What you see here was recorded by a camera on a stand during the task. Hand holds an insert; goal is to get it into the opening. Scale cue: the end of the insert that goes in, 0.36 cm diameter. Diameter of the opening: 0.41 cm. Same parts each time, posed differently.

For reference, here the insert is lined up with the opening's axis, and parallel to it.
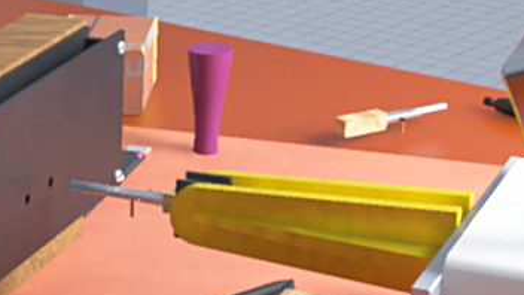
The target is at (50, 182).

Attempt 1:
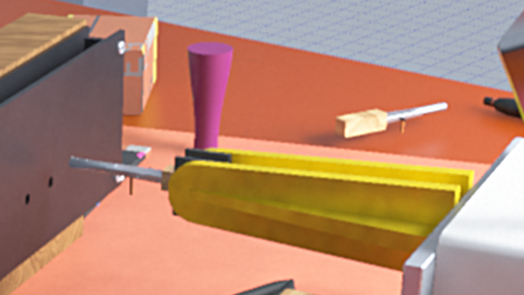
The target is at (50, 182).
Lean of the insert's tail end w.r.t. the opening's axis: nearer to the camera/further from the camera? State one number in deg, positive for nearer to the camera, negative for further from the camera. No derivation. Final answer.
1.4
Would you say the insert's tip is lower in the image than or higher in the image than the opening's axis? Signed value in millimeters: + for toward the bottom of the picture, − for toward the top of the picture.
-8.1
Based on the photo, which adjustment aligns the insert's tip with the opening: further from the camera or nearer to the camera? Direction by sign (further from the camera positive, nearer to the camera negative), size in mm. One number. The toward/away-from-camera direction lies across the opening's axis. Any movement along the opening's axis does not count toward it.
3.4

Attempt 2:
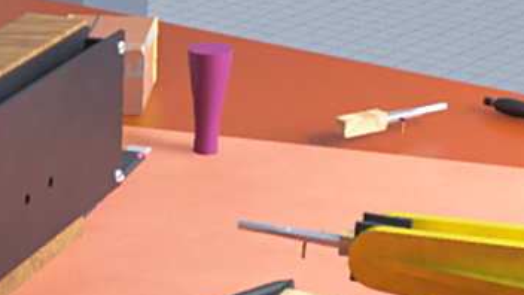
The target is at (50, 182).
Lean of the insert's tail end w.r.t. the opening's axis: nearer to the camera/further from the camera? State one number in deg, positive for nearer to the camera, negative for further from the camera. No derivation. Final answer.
-0.8
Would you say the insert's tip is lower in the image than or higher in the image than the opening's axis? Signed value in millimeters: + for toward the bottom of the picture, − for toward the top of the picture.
4.5
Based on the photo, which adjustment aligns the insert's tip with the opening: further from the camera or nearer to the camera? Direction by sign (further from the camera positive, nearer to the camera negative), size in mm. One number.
-8.1

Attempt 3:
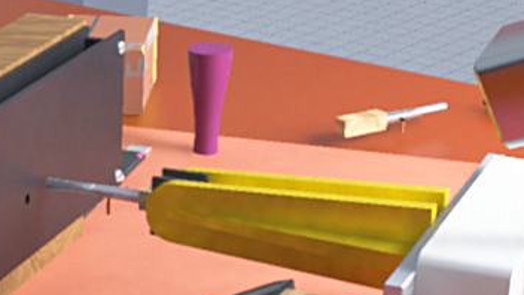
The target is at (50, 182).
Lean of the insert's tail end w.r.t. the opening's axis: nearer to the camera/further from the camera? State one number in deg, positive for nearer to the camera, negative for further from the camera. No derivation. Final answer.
-0.5
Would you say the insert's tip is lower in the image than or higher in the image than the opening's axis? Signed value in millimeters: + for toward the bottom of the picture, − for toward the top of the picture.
0.4
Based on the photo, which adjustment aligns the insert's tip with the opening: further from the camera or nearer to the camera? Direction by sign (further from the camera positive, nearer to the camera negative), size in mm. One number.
6.1

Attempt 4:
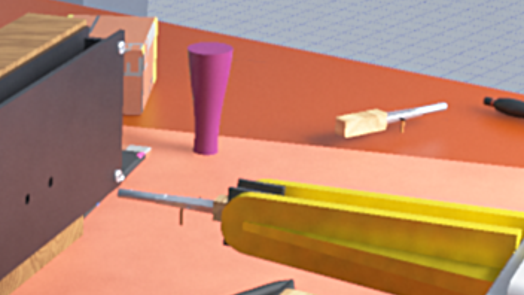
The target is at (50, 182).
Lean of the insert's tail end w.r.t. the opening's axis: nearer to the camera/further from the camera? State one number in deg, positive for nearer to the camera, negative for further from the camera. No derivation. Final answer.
0.1
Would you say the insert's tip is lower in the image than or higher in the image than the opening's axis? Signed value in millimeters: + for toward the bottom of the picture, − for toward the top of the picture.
0.1
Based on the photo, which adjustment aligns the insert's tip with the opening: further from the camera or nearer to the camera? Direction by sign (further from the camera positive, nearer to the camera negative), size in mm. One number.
-0.2

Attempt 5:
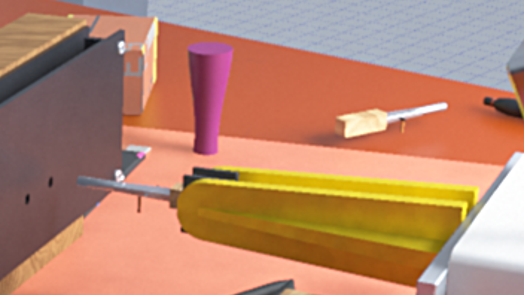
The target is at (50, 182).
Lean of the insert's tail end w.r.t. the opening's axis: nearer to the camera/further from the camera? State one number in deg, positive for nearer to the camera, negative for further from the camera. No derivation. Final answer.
0.0
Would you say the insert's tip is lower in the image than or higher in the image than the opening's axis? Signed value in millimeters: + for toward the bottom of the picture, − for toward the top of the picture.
-1.9
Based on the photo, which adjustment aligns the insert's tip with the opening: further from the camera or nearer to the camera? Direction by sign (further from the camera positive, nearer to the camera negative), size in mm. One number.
-5.8

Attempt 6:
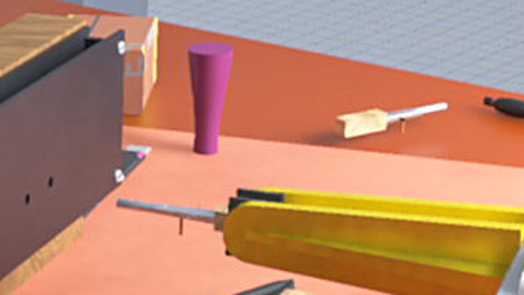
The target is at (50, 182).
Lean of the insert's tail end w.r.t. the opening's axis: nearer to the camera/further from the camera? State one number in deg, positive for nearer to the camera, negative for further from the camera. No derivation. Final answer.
-2.9
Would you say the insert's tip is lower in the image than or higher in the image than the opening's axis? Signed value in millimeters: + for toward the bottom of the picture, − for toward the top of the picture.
3.7
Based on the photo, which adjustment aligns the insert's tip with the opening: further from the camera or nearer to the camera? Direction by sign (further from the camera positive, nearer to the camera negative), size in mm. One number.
-0.3

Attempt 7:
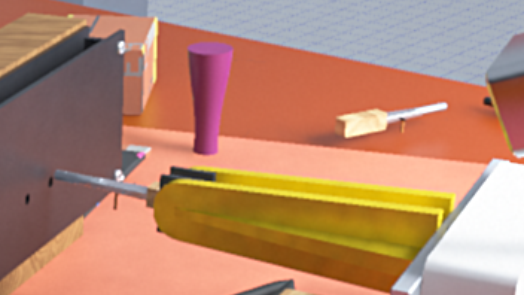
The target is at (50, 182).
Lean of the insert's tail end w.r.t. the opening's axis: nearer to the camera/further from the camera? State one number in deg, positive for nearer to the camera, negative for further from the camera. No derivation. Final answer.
-1.3
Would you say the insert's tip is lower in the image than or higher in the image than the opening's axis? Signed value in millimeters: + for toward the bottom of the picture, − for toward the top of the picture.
-3.0
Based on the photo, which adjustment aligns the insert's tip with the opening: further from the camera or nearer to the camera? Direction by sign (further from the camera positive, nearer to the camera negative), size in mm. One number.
1.1
